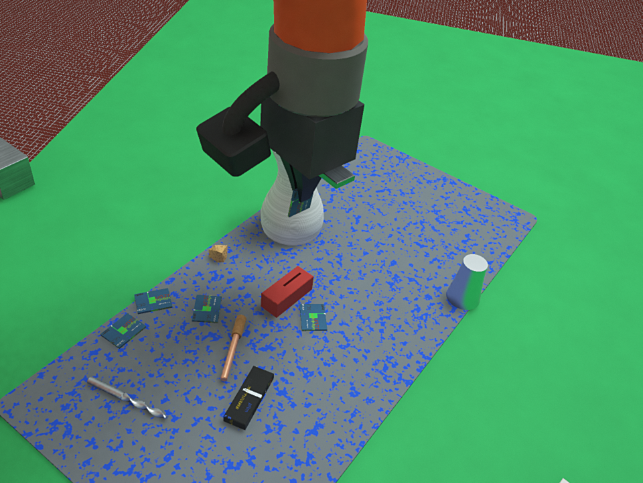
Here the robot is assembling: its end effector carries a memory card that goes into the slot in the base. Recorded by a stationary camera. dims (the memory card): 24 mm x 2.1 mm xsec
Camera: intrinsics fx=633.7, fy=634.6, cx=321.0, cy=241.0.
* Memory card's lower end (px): (298, 212)
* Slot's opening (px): (292, 279)
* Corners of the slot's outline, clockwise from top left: (282, 285), (299, 272), (301, 273), (284, 286)
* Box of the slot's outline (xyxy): [282, 272, 301, 286]
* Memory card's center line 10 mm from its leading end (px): (300, 204)
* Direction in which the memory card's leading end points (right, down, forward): [-0.19, 0.66, 0.73]
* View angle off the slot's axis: 44°
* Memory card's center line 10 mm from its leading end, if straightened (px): (299, 203)
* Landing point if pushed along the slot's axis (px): (292, 275)

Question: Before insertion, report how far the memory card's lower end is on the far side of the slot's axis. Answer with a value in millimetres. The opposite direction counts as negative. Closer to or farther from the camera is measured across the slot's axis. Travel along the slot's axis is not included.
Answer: 4.7

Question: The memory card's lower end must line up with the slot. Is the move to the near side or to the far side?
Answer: Near side

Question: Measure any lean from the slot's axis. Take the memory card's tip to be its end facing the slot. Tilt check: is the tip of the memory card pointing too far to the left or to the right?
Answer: left

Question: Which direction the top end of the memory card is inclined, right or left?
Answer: It is inclined to the right.

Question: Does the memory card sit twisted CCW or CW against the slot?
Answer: It sits twisted 9° CW.
